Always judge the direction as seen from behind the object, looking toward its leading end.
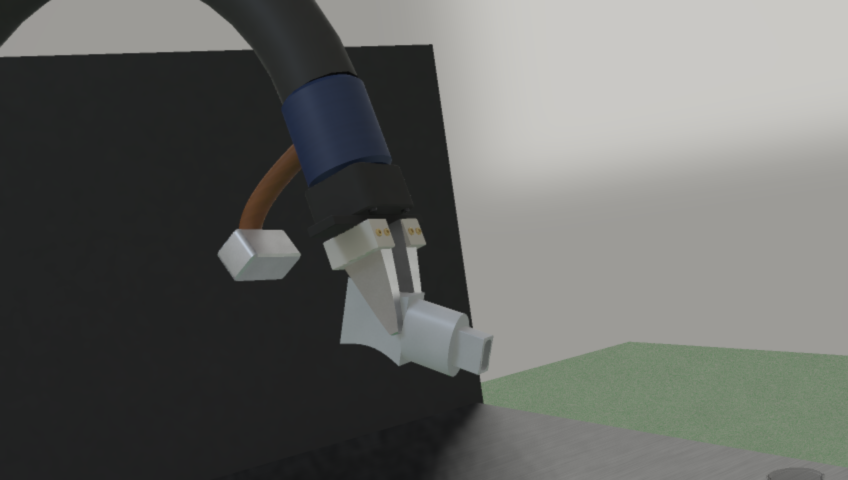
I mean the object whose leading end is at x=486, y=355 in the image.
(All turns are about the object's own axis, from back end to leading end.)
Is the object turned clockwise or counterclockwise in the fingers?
Clockwise

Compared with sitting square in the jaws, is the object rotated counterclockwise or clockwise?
Clockwise
